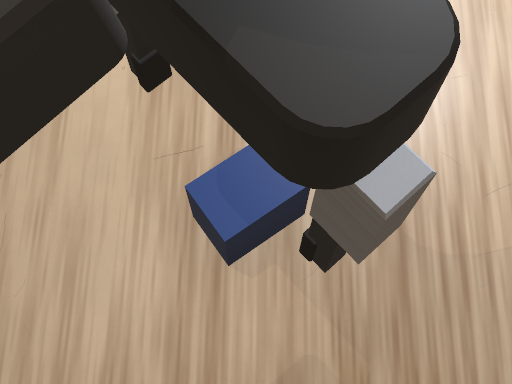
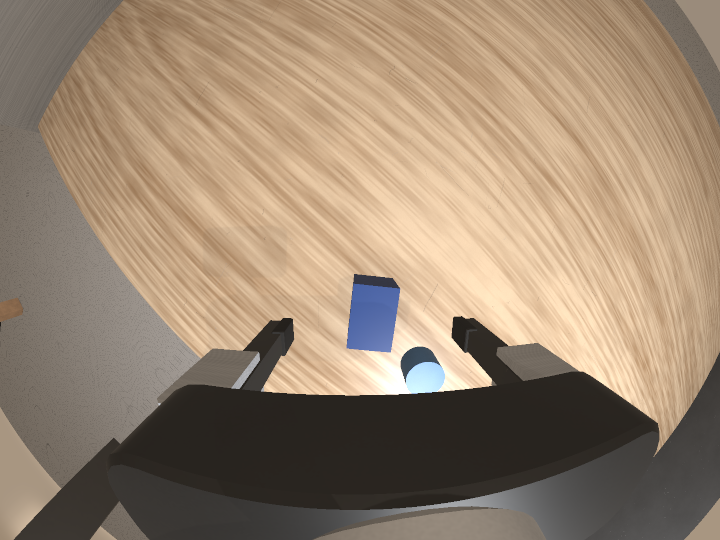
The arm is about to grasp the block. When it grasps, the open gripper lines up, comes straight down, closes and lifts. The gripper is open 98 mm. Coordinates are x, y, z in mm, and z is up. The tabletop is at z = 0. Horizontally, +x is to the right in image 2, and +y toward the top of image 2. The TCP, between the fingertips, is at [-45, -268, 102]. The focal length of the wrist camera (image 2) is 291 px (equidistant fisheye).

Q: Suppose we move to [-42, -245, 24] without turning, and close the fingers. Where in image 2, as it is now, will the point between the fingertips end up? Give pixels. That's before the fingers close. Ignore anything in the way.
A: [372, 272]

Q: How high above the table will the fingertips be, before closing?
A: 24 mm

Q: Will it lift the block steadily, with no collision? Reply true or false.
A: false

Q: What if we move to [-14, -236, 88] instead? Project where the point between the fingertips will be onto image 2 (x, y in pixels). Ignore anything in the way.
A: [420, 274]

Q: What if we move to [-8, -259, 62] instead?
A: [420, 298]
